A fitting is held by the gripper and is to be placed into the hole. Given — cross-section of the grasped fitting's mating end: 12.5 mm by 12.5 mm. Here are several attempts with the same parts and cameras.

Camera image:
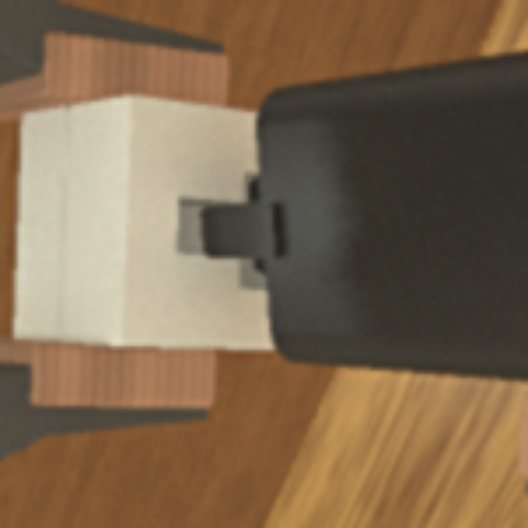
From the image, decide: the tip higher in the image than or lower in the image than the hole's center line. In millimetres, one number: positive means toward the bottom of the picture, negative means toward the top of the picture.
-0.1
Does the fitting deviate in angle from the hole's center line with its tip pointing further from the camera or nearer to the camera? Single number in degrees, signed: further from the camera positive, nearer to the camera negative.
1
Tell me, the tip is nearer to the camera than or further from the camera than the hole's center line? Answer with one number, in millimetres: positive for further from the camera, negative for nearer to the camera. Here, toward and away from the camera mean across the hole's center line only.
0.2
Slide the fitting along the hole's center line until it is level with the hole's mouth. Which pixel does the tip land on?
[225, 228]
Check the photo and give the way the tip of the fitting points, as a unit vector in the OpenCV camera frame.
[-0.55, -0.07, 0.83]

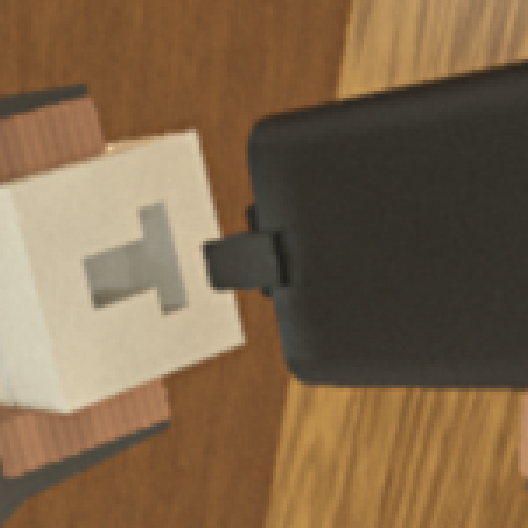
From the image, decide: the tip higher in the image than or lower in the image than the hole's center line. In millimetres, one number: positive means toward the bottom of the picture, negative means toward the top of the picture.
-1.1
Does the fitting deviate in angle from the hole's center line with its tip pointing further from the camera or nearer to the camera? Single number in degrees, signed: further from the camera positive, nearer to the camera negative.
-1
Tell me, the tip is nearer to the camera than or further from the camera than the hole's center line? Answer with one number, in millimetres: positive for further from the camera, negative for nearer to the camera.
4.4
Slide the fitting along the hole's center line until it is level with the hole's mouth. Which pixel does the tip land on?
[163, 258]
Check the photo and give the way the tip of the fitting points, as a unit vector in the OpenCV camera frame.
[-0.54, -0.02, 0.84]

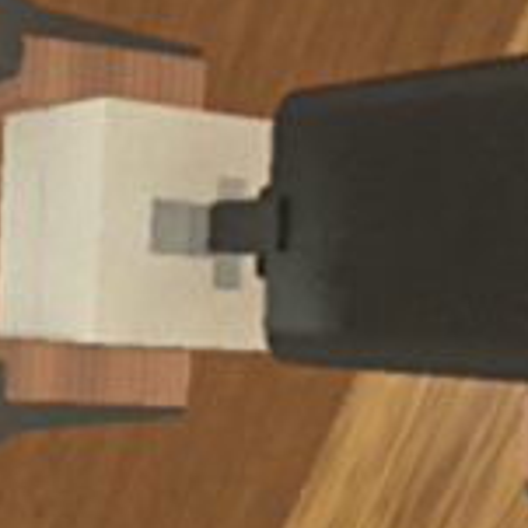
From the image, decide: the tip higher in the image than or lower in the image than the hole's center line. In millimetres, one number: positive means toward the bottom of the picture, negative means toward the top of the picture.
0.3
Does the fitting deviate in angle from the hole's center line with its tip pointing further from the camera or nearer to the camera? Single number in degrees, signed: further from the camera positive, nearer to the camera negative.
0
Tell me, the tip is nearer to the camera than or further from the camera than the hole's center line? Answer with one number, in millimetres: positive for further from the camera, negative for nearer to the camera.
1.9
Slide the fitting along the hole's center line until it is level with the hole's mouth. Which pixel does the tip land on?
[211, 232]
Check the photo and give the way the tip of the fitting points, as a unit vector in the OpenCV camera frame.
[-0.53, -0.07, 0.84]

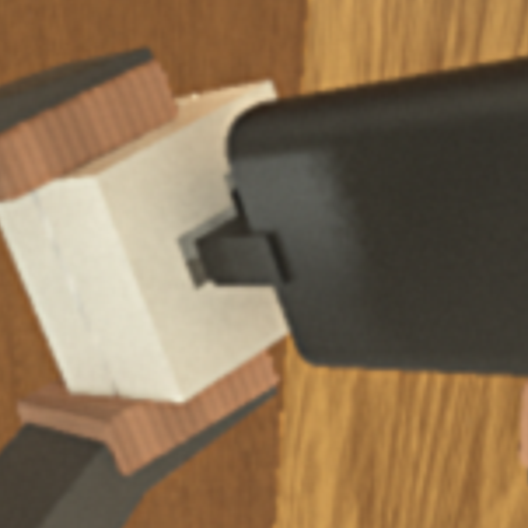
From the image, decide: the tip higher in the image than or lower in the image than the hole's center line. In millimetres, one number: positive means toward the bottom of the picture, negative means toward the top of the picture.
0.1
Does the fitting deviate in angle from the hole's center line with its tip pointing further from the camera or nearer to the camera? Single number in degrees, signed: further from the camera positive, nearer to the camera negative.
0
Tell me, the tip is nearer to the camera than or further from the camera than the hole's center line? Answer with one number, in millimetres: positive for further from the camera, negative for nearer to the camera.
0.2
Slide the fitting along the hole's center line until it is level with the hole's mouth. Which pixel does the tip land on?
[229, 240]
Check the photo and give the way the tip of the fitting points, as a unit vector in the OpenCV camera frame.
[-0.56, -0.05, 0.83]

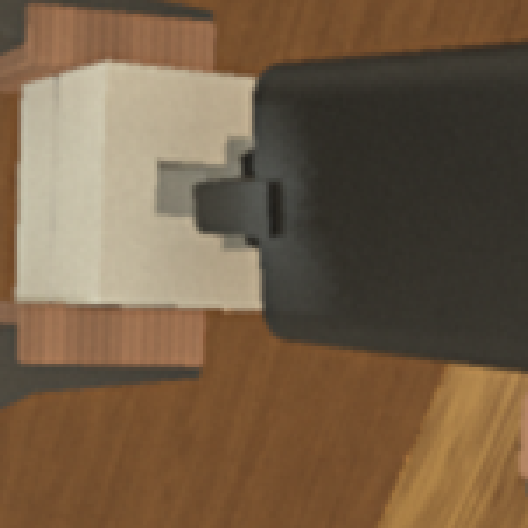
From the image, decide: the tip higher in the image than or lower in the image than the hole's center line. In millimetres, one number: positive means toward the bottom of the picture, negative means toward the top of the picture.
1.4
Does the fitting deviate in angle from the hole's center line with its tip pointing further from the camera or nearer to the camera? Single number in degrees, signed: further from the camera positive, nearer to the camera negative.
-7
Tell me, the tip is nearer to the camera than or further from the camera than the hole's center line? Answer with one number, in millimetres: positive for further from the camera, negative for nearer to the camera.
-1.6
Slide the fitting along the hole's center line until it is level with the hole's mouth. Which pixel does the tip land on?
[195, 204]
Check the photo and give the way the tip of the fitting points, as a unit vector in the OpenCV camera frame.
[-0.57, -0.12, 0.81]

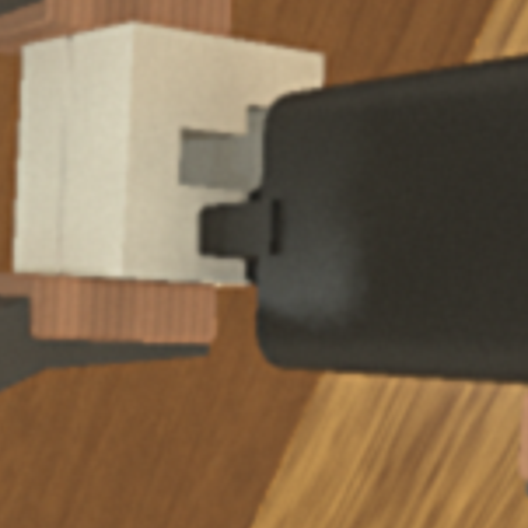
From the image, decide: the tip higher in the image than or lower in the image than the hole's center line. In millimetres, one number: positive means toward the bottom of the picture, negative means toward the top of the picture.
8.1
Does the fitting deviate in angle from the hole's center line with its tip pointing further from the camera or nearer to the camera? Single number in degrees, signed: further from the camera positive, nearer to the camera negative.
0
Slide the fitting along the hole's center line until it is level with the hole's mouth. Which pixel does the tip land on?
[228, 235]
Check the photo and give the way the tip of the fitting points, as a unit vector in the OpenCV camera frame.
[-0.56, -0.06, 0.83]

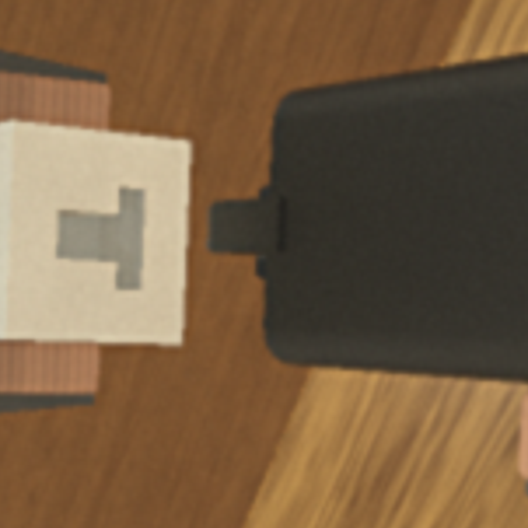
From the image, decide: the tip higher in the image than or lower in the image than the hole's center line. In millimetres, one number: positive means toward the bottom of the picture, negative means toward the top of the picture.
0.0
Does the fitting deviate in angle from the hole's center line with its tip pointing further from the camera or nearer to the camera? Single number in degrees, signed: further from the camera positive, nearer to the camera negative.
0
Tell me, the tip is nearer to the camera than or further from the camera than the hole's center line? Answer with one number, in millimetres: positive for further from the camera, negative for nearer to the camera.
0.0
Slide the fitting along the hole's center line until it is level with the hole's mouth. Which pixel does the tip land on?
[101, 237]
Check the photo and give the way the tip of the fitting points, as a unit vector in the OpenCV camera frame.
[-0.53, -0.07, 0.84]

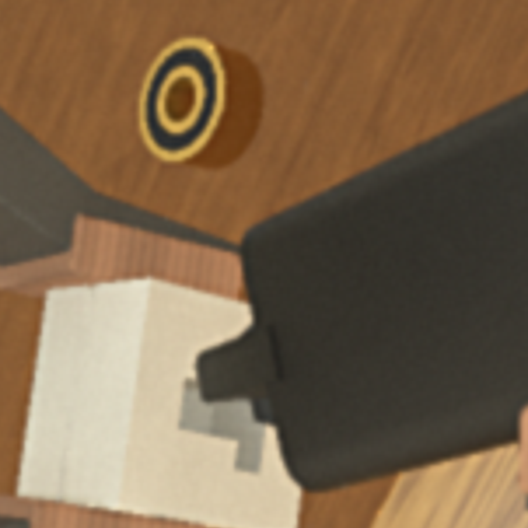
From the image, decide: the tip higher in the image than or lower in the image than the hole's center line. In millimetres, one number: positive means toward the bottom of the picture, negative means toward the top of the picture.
-3.6
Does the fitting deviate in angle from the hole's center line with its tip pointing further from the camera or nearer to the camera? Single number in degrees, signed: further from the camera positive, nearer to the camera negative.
-2
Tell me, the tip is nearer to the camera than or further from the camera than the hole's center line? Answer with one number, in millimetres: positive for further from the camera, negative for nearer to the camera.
-8.1
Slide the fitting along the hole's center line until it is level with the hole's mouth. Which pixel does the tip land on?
[170, 381]
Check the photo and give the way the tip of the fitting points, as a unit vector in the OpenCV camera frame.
[-0.56, 0.23, 0.80]
